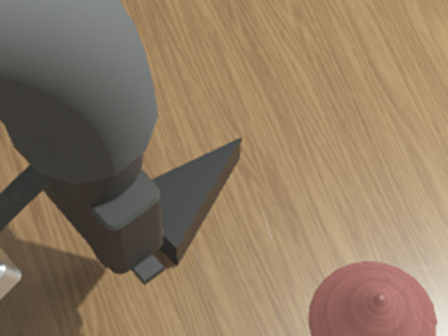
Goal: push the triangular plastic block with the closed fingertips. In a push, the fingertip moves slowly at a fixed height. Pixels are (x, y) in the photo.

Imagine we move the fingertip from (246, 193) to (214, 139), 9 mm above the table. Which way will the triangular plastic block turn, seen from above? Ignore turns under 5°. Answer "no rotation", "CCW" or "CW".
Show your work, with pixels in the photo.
In the photo, it goes mostly up.
The center of mass is at (179, 202). Projected to the push's height, it's at (180, 206).
The push's line passes right of the center of mass.
Pushing up, right of the center of mass, turns it counterclockwise.
Answer: CCW
